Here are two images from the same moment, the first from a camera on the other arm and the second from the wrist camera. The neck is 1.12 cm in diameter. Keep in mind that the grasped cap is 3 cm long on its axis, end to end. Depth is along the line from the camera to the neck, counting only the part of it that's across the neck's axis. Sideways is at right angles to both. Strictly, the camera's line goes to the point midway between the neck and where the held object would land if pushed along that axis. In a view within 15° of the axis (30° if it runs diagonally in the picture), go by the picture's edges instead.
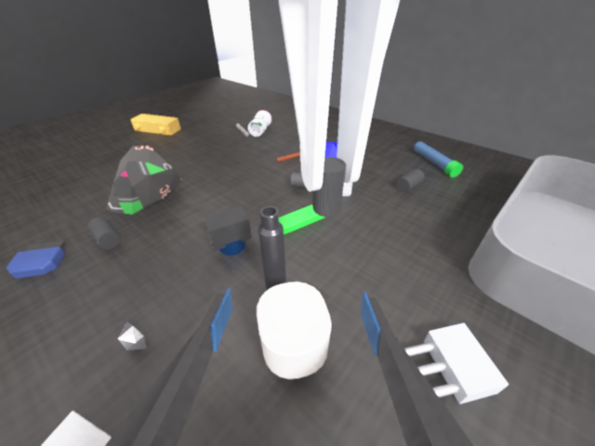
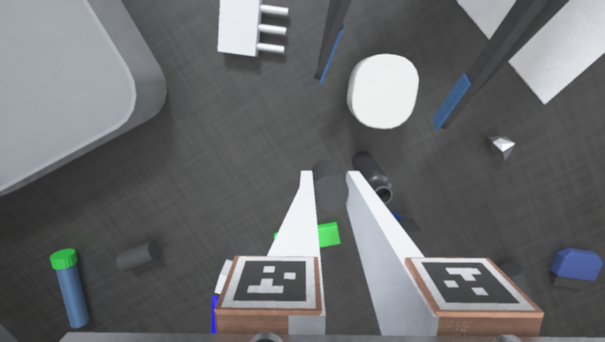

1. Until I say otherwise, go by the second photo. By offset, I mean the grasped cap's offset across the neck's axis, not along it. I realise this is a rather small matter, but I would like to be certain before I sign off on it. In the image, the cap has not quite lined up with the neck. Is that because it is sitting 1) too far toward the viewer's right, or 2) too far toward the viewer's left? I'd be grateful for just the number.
2
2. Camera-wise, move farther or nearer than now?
Farther
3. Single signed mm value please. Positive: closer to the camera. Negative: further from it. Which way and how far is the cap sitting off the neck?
25.1
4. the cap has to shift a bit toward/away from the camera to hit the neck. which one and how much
away, 25.1 mm
